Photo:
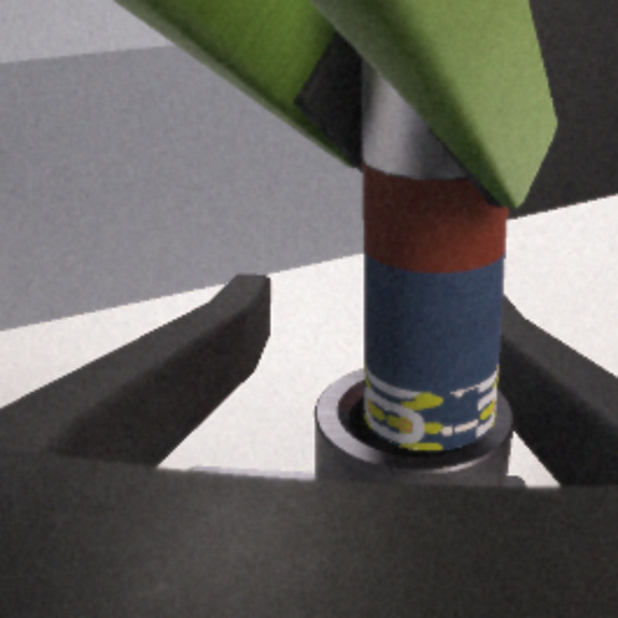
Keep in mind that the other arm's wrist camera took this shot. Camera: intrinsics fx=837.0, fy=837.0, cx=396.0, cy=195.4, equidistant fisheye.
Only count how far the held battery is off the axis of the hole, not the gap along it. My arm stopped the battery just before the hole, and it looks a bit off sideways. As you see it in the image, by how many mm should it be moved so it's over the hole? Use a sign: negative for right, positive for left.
+2.3 mm
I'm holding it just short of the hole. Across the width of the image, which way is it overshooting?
To the right.
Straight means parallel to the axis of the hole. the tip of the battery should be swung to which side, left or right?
left
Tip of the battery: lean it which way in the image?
Left
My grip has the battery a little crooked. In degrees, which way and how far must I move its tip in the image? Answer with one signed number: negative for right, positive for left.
1.7°
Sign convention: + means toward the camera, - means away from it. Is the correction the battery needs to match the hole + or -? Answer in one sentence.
The correction is -.
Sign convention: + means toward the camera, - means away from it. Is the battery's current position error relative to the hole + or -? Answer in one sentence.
The error is +.
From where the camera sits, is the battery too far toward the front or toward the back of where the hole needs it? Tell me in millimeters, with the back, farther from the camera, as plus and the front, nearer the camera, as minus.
-5.4 mm
